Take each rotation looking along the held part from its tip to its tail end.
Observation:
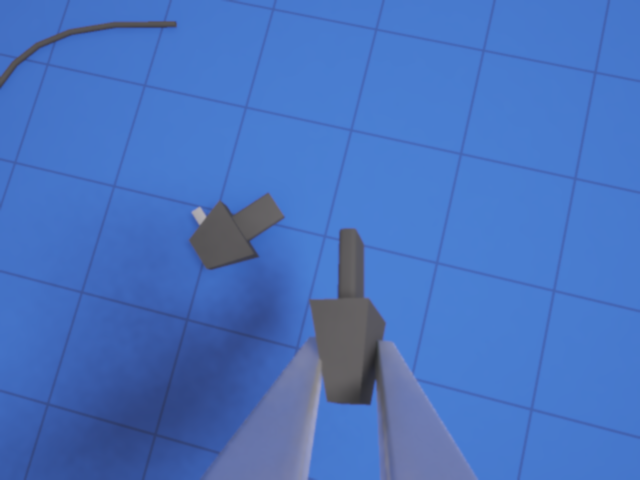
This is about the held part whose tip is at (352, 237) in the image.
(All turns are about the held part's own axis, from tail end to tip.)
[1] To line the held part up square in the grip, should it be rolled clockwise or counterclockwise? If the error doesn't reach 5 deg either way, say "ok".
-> Counterclockwise
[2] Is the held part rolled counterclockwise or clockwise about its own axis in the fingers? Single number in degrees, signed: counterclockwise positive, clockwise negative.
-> -12
